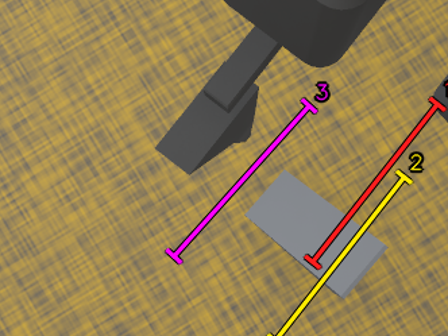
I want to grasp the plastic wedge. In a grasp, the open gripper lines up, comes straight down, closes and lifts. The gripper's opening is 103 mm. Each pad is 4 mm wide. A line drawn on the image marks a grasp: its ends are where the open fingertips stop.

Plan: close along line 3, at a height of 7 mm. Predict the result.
The fingers miss it, and close on air.
